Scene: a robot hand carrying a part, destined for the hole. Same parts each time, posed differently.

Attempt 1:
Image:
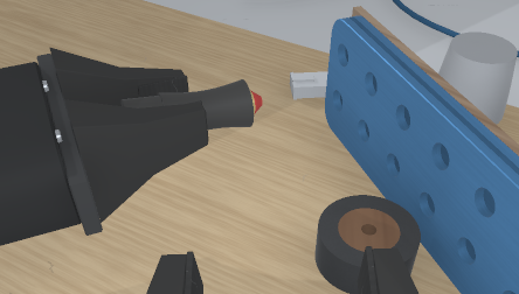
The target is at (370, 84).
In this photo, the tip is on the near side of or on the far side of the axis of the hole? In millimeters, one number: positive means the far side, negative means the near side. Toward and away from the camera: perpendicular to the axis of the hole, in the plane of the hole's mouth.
-2
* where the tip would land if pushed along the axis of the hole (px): (371, 77)

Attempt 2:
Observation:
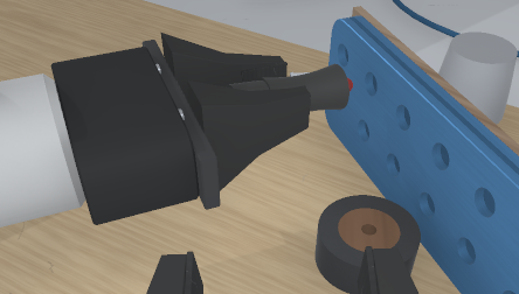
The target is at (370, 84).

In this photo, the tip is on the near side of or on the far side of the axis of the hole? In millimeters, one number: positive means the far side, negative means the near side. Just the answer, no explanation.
-1

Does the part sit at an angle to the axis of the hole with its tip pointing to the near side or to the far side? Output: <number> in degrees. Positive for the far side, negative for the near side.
+3
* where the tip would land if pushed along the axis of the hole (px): (370, 80)

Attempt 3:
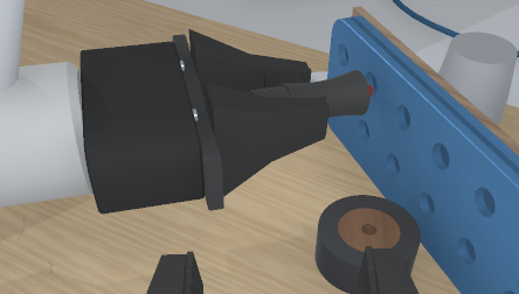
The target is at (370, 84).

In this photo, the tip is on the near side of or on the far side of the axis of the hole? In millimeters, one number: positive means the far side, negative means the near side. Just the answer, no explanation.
-4

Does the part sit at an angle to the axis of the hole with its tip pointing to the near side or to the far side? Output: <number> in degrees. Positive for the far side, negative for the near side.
+2
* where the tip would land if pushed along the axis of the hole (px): (376, 89)

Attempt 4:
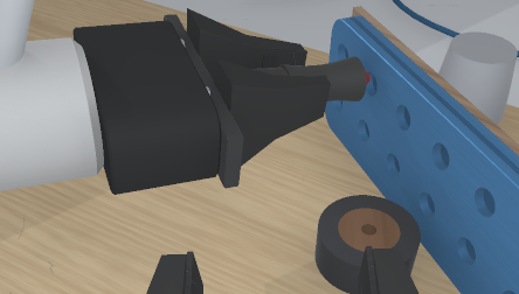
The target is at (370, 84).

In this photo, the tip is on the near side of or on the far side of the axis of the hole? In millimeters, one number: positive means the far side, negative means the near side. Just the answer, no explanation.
+1

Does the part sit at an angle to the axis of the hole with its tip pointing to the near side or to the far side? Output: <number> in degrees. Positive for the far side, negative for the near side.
+3
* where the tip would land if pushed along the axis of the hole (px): (368, 77)

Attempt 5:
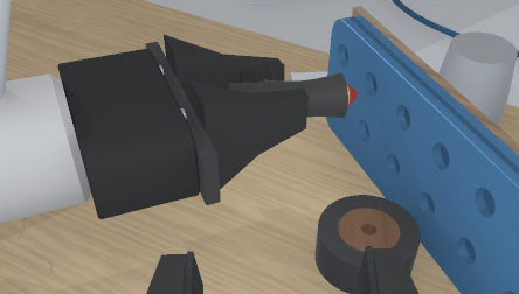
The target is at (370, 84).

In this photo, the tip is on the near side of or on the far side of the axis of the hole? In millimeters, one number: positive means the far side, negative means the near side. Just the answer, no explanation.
0

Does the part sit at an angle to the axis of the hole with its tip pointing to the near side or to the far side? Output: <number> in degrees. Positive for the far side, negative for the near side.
-8
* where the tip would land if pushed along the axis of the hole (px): (371, 90)

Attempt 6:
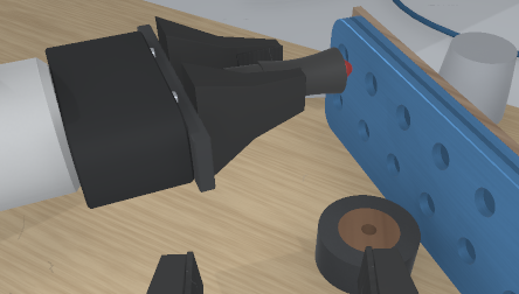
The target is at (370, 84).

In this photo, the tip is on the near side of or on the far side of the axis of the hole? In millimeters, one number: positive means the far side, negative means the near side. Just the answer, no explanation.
-3

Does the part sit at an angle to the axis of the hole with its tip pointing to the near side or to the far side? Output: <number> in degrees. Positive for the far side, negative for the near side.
-1
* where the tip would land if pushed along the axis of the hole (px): (371, 63)

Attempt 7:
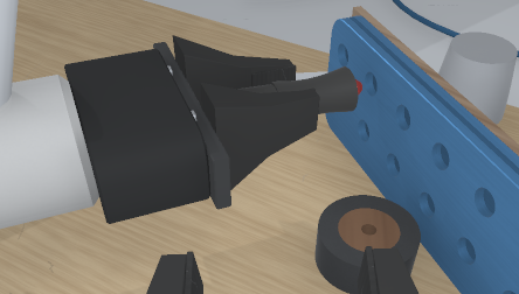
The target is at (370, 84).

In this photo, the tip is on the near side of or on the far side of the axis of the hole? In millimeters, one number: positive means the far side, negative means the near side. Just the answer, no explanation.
0

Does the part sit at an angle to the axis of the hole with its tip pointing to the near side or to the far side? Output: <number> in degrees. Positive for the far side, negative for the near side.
0
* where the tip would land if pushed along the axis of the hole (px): (370, 84)
